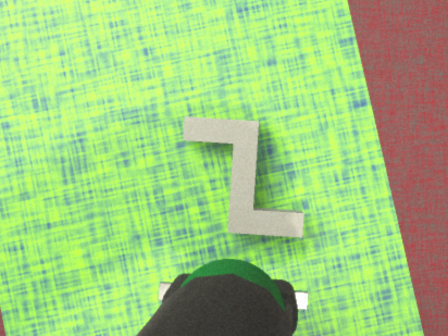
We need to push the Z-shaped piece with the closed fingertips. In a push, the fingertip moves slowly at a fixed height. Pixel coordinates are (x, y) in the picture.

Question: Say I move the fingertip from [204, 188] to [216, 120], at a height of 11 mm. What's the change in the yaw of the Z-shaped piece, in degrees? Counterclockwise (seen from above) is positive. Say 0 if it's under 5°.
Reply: -10

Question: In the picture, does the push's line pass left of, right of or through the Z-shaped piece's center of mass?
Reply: Left of it

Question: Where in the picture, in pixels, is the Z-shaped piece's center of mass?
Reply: [243, 176]

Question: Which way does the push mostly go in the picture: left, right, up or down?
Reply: up
